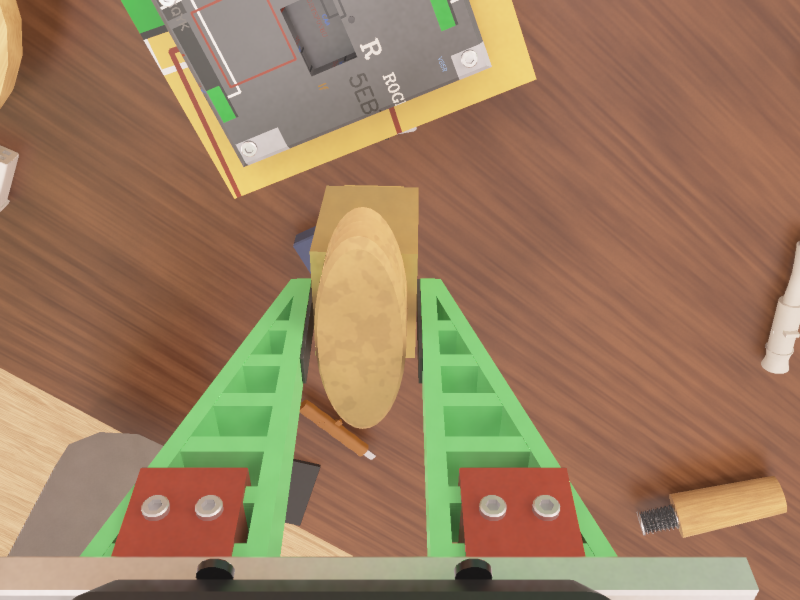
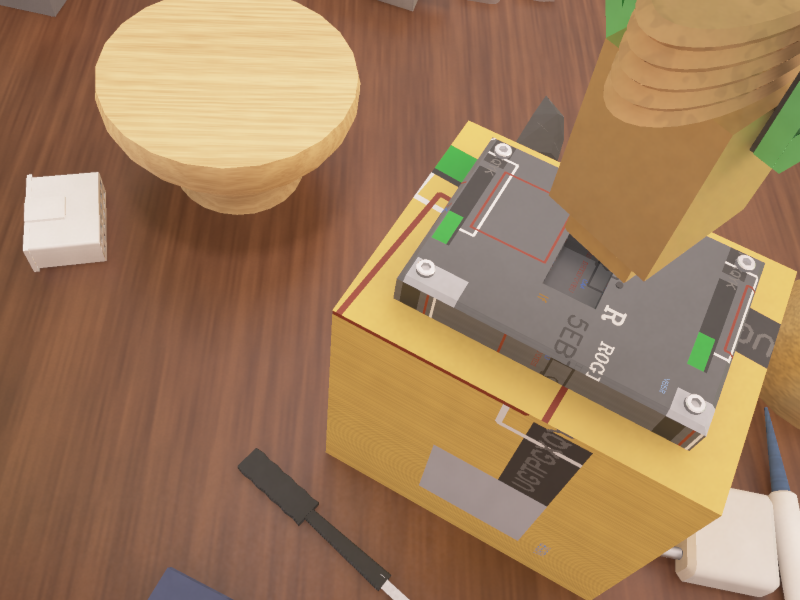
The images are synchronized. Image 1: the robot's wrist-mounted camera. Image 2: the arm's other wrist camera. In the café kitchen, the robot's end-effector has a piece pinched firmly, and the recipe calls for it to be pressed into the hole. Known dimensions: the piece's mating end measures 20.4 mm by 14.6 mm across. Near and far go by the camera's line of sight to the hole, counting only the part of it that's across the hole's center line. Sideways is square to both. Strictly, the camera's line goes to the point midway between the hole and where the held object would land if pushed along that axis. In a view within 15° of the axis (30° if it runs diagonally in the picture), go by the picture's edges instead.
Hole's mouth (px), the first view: (319, 33)
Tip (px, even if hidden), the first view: (374, 221)
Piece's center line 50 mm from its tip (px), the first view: (361, 334)
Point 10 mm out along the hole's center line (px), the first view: (316, 41)
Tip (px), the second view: (631, 231)
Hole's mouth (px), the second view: (583, 268)
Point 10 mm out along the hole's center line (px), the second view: (594, 246)
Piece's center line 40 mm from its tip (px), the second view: (728, 48)
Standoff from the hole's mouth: 60 mm
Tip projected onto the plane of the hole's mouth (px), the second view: (545, 379)
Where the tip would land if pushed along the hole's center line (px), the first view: (379, 138)

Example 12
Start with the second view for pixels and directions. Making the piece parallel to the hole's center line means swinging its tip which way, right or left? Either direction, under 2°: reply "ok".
ok

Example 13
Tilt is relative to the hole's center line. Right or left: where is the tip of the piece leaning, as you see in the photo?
right

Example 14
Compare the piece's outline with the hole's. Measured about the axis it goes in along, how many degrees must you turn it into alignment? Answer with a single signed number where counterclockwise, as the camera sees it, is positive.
+23 degrees

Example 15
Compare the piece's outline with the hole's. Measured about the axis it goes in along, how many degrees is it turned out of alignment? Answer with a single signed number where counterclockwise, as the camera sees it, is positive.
-23 degrees

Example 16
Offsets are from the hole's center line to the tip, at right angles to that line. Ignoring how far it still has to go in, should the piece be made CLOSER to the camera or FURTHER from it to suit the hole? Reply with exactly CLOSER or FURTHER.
FURTHER

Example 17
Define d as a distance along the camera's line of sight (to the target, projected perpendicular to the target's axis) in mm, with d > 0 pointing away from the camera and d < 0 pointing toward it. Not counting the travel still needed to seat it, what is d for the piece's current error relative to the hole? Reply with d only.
-36

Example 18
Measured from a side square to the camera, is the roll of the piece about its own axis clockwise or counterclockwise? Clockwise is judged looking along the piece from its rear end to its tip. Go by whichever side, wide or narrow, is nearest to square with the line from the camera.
Clockwise

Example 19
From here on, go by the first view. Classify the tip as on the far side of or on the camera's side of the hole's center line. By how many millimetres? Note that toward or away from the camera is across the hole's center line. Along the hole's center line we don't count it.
Far side, 28 mm

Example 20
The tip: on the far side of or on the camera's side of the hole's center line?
Far side
